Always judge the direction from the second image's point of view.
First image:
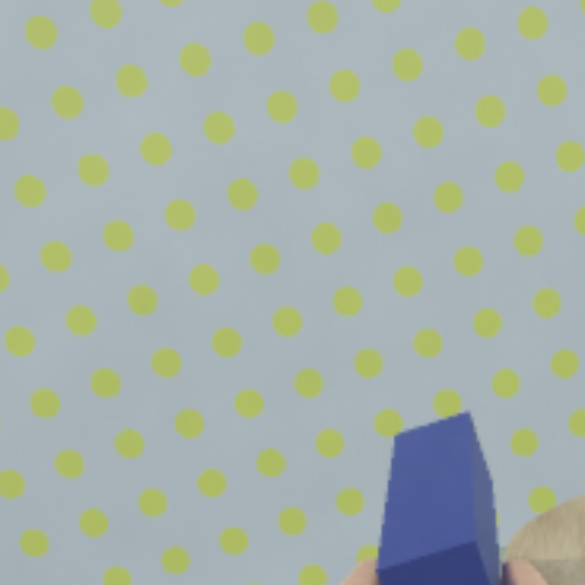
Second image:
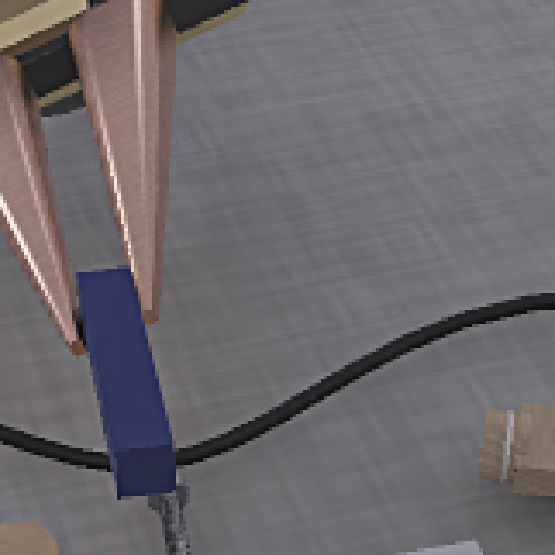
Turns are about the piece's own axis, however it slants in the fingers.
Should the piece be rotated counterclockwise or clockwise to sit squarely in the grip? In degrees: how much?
counterclockwise, 19 degrees
